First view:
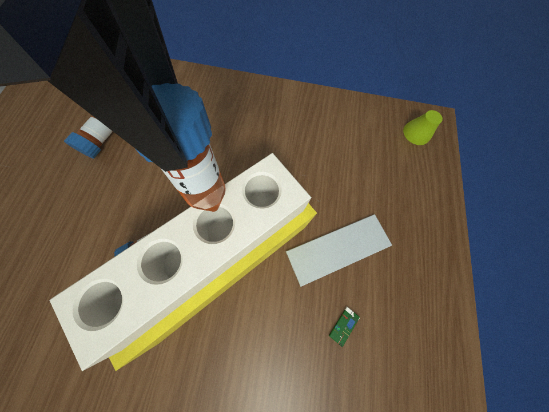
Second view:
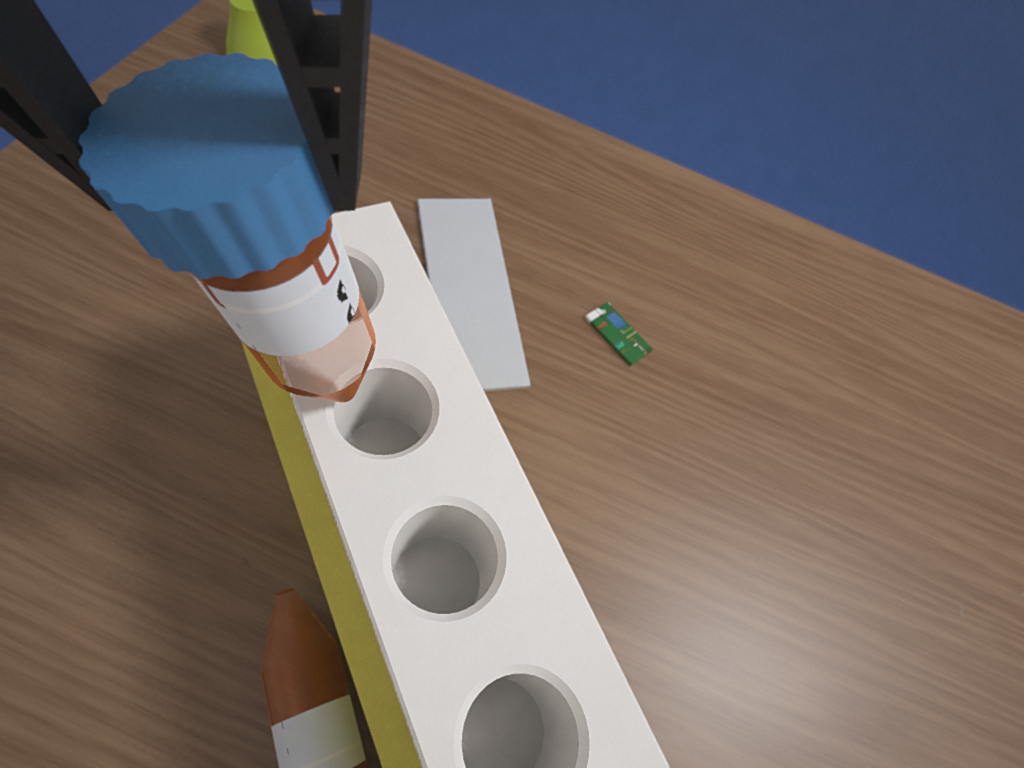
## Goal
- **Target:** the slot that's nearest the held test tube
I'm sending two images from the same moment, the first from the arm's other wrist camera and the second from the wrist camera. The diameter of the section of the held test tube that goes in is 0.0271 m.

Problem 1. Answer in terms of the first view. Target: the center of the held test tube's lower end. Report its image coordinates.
(214, 207)
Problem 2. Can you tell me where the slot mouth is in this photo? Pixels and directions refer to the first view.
(214, 223)
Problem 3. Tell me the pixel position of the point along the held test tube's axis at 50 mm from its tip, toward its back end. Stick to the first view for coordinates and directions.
(191, 166)
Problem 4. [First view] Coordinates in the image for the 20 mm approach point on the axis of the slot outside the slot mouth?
(207, 216)
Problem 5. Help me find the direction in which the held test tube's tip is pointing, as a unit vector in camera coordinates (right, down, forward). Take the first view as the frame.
[0.00, 0.46, 0.89]
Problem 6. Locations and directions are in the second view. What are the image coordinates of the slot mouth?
(383, 406)
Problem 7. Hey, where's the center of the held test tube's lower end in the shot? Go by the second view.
(344, 391)
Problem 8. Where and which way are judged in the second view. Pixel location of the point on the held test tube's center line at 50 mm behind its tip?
(283, 280)
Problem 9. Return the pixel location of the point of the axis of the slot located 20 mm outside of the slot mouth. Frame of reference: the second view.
(382, 373)
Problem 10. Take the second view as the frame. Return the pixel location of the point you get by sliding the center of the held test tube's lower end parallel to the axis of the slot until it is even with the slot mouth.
(345, 397)
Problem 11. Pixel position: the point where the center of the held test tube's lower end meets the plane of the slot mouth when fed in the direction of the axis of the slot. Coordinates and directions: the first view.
(215, 209)
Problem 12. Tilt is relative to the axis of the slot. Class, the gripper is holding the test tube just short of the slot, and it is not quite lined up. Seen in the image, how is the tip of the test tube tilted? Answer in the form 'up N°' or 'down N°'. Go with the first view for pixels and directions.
down 9°
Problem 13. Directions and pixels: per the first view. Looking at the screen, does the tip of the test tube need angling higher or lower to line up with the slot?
Higher
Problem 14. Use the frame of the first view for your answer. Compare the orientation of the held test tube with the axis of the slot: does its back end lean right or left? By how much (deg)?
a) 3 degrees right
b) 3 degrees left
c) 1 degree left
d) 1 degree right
b
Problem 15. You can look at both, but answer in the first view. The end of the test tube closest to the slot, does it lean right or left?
It leans right.
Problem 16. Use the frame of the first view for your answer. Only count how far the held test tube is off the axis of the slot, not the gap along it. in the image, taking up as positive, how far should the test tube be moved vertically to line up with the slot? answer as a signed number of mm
-11.1 mm
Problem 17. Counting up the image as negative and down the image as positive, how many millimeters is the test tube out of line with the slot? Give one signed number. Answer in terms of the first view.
-11.1 mm
